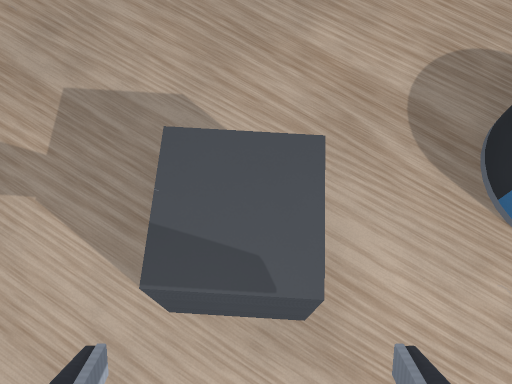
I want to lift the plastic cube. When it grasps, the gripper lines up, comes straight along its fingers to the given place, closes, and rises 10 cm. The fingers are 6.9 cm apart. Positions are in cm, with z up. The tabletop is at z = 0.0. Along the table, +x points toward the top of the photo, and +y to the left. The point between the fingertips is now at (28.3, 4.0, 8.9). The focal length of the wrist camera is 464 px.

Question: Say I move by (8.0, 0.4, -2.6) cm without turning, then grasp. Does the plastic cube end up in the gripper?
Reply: No.

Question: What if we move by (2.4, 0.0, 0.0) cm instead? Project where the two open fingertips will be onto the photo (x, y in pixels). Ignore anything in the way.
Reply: (118, 261) and (382, 261)

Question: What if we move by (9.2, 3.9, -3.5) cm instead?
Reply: (60, 107) and (240, 108)

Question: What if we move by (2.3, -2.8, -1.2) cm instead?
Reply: (228, 273) and (469, 274)

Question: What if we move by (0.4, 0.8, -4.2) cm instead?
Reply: (122, 351) and (332, 351)

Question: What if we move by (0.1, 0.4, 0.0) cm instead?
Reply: (92, 355) and (376, 356)

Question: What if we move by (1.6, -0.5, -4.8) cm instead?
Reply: (167, 315) and (364, 315)

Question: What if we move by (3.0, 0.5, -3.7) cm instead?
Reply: (133, 269) and (336, 269)

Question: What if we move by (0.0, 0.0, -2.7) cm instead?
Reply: (134, 361) and (366, 362)
